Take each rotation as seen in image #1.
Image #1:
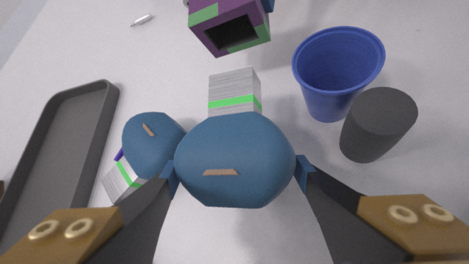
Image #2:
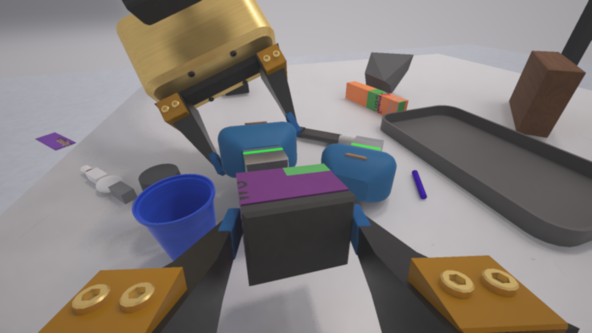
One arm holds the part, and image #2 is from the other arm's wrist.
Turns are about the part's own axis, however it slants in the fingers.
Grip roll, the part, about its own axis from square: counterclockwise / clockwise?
Counterclockwise
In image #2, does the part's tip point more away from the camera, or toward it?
Toward
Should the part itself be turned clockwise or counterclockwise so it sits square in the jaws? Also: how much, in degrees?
22 deg clockwise
